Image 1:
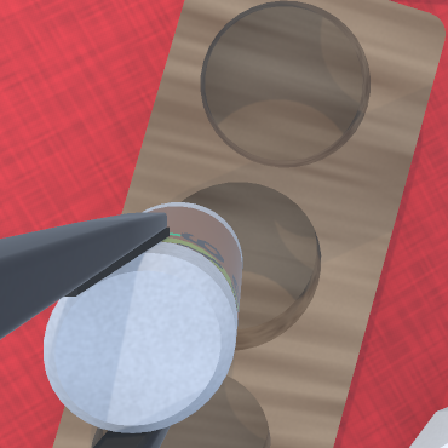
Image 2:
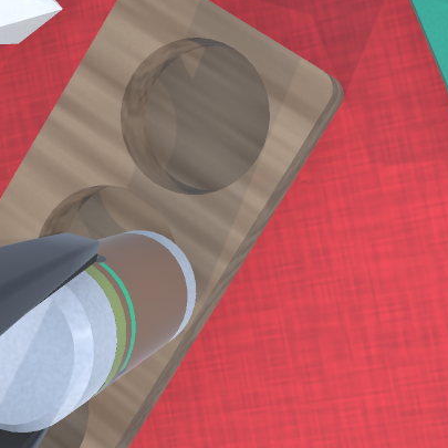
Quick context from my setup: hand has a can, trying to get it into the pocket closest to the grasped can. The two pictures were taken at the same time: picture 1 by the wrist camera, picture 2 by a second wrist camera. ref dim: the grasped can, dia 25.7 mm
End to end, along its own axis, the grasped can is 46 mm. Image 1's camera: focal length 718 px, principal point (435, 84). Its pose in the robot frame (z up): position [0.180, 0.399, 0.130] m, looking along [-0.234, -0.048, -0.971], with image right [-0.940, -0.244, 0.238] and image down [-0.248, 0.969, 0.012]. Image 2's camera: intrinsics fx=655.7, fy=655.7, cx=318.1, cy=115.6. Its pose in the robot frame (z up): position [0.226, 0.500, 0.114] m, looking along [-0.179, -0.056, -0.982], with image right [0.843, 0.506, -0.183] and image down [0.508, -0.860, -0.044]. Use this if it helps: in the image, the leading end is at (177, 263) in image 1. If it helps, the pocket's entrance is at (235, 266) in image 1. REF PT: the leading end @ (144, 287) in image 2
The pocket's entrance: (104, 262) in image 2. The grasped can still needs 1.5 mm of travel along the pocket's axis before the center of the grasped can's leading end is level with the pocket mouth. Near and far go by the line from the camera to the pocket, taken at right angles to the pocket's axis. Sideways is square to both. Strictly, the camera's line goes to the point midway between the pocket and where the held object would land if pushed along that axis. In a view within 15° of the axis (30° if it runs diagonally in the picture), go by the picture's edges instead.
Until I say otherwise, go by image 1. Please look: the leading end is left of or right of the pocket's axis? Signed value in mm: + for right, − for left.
-11.4

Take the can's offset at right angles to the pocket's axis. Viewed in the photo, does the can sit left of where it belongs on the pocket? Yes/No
Yes

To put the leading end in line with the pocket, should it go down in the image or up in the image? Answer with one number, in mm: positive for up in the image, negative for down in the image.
-1.6
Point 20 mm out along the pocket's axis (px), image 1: (232, 294)
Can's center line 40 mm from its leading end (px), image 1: (147, 332)
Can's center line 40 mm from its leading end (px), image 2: (35, 339)
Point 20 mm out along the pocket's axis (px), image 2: (53, 280)
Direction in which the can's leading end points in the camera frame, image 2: [0.18, 0.04, 0.98]
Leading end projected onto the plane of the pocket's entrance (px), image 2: (147, 285)
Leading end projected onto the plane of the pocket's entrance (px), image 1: (178, 261)

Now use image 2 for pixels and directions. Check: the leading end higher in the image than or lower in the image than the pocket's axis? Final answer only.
Lower

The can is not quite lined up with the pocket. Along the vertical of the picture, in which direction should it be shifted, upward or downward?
Upward
